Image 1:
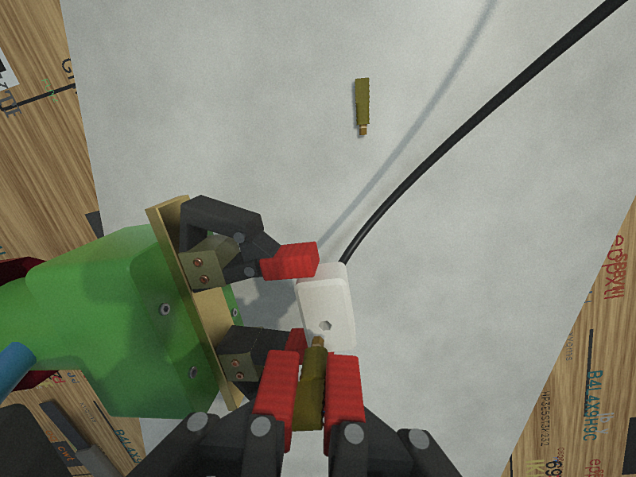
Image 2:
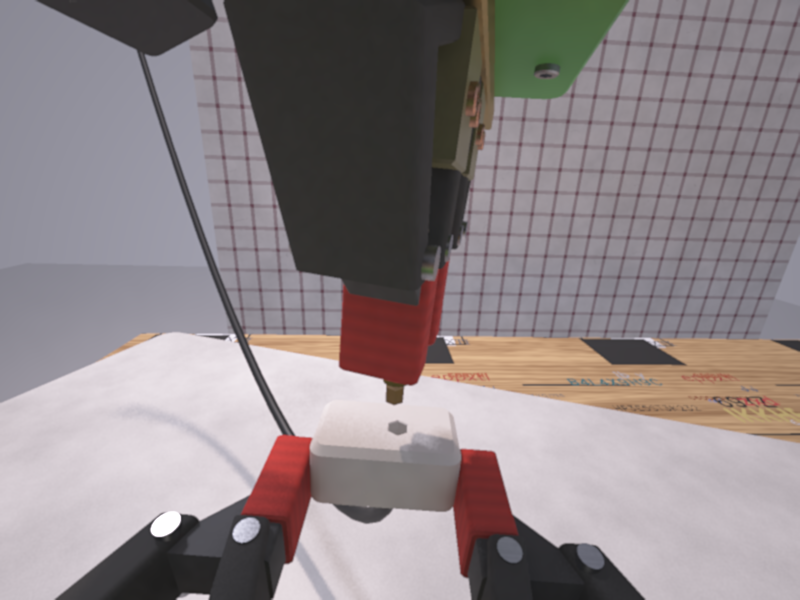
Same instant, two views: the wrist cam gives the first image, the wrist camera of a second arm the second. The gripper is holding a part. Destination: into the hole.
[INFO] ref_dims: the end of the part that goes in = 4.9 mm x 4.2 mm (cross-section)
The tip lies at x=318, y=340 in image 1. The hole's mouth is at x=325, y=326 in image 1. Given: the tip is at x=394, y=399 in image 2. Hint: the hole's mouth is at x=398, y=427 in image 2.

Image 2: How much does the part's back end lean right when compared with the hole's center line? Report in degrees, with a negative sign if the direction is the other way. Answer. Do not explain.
0
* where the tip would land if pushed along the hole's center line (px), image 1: x=319, y=323
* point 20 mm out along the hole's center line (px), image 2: x=403, y=357
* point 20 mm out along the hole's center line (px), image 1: x=322, y=364
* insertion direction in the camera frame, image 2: [-0.07, 0.94, 0.32]
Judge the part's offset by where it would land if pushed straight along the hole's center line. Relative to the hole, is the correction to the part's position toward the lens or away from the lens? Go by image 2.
Away from the lens
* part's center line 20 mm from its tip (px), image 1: x=311, y=386
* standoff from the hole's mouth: 9.6 mm
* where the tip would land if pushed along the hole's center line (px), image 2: x=391, y=432
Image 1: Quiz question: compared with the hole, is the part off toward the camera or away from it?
Toward it
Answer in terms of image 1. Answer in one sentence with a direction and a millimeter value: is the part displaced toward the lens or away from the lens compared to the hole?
It is displaced 1.0 mm toward the lens.
